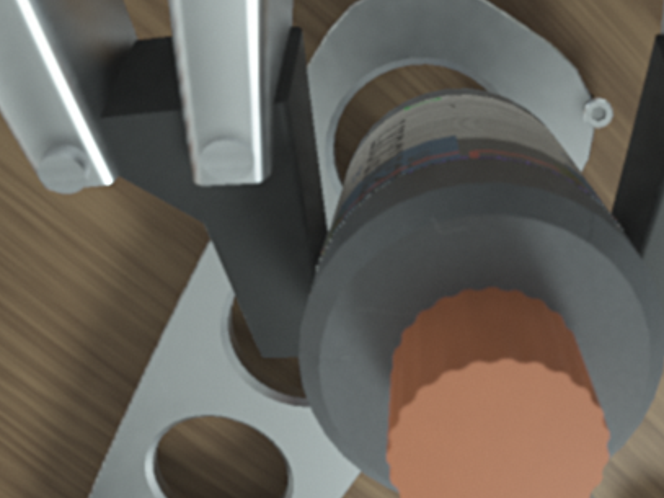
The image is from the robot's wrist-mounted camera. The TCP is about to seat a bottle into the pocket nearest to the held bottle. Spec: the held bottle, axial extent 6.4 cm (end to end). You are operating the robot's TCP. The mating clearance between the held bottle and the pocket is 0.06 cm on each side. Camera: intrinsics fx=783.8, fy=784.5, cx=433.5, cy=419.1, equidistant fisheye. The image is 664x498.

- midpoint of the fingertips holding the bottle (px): (467, 313)
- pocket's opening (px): (422, 153)
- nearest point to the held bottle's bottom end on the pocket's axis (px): (427, 213)
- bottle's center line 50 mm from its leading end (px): (485, 365)
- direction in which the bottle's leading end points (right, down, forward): [-0.02, -0.55, 0.84]
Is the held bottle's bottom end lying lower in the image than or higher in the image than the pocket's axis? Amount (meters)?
higher, 0.0025 m
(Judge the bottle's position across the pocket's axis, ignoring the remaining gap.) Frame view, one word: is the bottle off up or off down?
up
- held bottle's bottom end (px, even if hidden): (459, 196)
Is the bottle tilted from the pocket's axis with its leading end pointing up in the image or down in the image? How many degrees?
down, 1 degree
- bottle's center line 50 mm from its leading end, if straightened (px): (494, 372)
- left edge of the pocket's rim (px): (332, 155)
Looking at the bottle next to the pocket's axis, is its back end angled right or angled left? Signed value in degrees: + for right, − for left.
-1
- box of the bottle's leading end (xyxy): [360, 100, 556, 286]
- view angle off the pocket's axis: 15 degrees
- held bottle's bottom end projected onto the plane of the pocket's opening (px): (447, 140)
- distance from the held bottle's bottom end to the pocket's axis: 0.0052 m
